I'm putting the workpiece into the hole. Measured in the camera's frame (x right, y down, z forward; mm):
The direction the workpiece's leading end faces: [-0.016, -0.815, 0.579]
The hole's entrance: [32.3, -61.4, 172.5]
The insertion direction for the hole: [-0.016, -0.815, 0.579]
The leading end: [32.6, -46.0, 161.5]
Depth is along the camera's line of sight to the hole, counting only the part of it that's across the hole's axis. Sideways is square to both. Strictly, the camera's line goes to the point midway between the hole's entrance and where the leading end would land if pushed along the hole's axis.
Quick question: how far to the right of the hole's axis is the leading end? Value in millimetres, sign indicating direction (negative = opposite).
0.0
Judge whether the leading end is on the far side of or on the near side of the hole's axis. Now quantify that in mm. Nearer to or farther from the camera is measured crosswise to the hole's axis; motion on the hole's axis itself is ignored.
0.1 mm to the near side
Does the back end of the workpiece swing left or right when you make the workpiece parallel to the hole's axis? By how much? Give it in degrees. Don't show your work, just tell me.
0.0°
